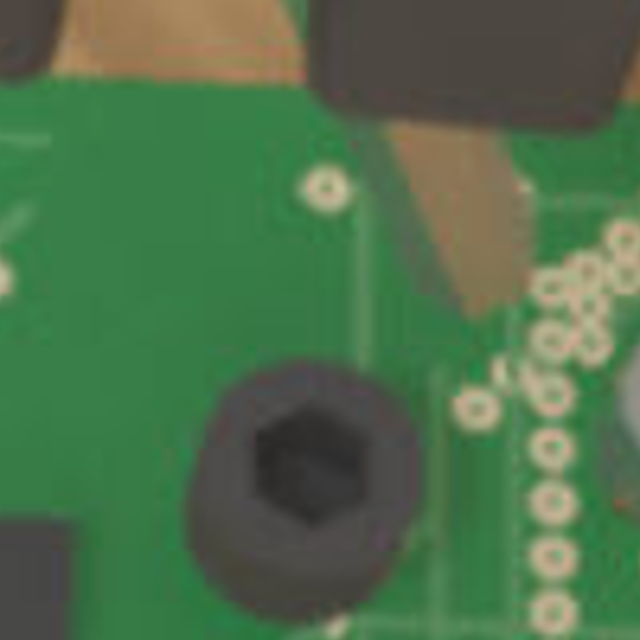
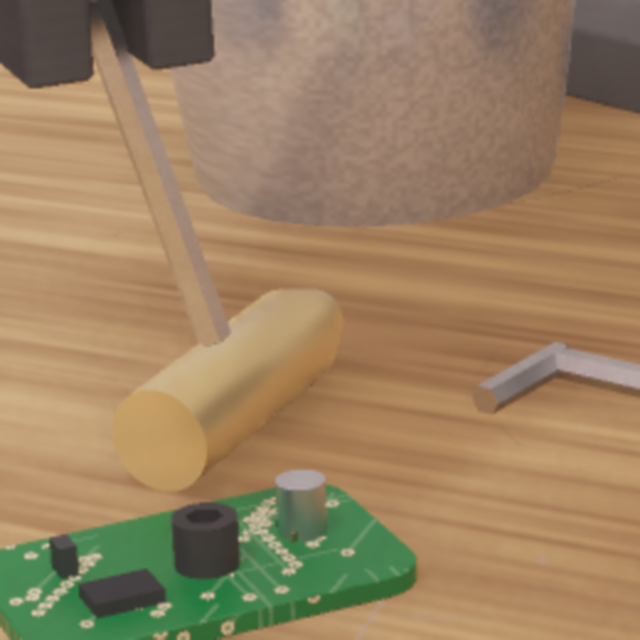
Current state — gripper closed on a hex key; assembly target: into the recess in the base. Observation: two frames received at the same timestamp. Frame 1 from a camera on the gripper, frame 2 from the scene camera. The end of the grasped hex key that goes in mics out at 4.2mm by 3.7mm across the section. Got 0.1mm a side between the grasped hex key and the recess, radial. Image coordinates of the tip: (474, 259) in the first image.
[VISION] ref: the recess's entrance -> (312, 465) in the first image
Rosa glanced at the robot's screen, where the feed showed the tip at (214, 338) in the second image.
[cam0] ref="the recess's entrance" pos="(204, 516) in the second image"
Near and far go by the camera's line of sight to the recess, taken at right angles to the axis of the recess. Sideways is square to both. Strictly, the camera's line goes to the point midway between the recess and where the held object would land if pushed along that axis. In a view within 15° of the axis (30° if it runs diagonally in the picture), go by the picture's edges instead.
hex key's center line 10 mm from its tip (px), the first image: (425, 141)
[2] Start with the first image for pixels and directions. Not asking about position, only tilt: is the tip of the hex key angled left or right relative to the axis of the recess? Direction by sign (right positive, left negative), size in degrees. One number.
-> 15
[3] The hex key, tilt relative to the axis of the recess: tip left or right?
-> right
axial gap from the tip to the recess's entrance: 21.5 mm
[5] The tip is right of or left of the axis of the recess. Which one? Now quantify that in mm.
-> 2.6 mm right
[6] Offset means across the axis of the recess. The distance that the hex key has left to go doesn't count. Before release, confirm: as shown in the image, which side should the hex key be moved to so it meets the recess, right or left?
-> Left
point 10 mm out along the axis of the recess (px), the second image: (198, 435)
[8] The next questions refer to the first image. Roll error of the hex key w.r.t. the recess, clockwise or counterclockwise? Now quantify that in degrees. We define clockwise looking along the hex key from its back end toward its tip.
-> 3 deg clockwise
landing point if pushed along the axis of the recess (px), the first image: (392, 474)
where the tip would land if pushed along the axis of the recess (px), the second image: (226, 511)
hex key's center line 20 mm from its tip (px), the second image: (159, 185)
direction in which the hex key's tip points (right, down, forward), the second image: [0.32, 0.89, 0.32]
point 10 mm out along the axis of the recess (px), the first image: (344, 370)
